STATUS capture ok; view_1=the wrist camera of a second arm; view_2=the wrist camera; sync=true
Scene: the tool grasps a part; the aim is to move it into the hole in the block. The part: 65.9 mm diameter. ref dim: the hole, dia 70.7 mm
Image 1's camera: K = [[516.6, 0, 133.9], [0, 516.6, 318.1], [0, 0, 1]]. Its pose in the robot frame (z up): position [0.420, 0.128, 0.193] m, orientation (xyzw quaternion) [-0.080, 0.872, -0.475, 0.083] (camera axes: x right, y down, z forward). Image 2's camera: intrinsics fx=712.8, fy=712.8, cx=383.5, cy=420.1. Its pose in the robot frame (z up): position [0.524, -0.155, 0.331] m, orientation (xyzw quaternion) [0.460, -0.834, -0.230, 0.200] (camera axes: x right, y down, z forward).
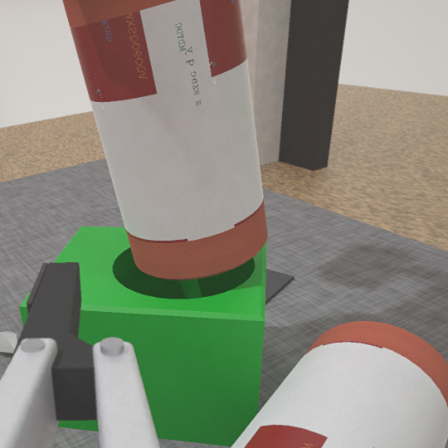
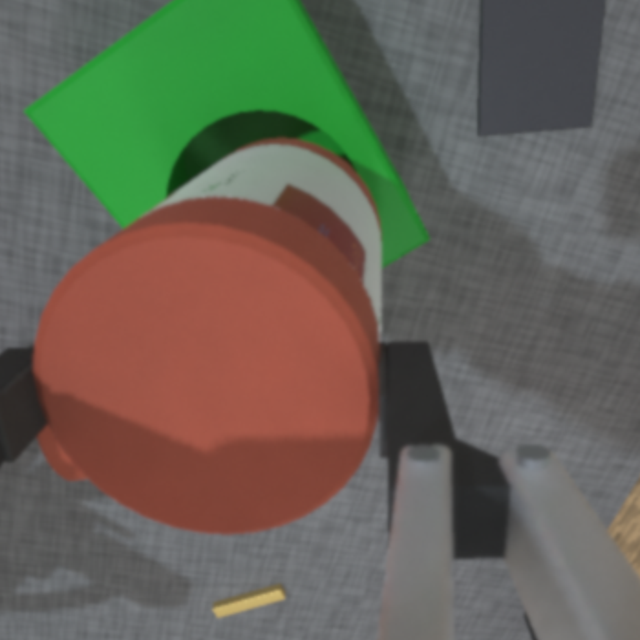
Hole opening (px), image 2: (267, 215)
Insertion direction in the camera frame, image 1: [0.07, 0.84, 0.53]

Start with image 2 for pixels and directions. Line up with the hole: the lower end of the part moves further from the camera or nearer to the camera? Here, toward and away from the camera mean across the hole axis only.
Nearer

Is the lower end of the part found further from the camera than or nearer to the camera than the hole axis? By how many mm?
Further, 4.9 mm
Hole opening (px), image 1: (182, 263)
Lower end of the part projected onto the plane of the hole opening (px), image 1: (199, 261)
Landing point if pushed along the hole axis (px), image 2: (288, 229)

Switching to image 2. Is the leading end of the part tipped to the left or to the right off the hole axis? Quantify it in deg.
Right, 7°
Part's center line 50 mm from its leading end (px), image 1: (180, 147)
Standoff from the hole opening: 7.3 mm
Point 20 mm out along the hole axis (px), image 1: (181, 225)

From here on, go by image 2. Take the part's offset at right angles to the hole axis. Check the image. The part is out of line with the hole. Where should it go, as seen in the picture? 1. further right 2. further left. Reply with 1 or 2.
2

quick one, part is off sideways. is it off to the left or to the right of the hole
to the right

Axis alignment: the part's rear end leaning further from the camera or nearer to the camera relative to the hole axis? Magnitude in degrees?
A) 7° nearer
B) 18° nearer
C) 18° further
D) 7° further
A

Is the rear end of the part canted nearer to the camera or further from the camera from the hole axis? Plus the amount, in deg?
Nearer, 7°
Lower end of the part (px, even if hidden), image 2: (288, 236)
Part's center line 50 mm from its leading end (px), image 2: (268, 276)
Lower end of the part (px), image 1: (199, 247)

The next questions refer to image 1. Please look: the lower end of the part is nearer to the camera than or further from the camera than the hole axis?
Further

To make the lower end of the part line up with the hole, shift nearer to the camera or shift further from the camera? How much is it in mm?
Nearer, 2.1 mm

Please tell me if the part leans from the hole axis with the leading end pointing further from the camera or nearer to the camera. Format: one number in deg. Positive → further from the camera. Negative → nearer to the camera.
1

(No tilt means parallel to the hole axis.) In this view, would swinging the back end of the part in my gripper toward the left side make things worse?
Yes

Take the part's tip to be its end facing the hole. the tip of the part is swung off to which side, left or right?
right
